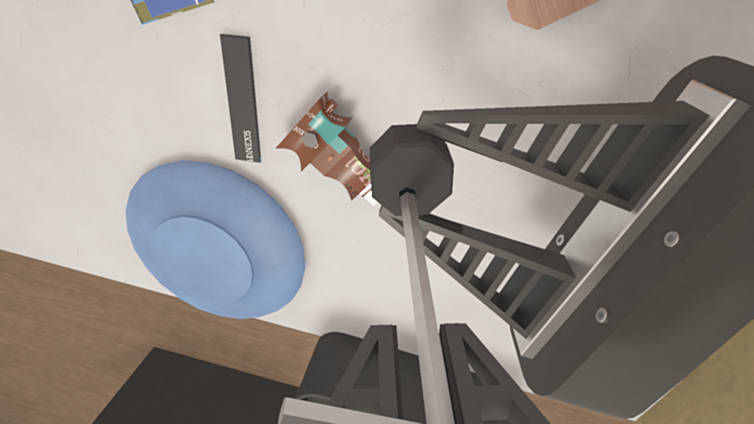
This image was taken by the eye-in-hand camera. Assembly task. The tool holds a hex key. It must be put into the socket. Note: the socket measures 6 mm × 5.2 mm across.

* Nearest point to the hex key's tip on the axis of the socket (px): (407,195)

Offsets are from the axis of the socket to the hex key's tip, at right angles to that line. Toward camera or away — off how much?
1.2 mm away from the camera.

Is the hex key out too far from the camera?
Yes
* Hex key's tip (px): (407,198)
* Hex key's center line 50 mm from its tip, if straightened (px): (424,314)
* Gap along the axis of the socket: 0.5 mm
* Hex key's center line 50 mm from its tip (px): (424,314)
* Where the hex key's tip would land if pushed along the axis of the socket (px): (407,197)
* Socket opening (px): (407,194)
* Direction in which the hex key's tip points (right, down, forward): [-0.02, -0.55, 0.84]
